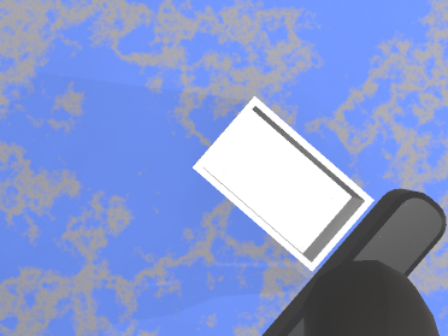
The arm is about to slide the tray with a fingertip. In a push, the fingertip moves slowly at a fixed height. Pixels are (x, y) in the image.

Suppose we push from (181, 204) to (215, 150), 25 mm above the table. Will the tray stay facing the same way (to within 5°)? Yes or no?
No
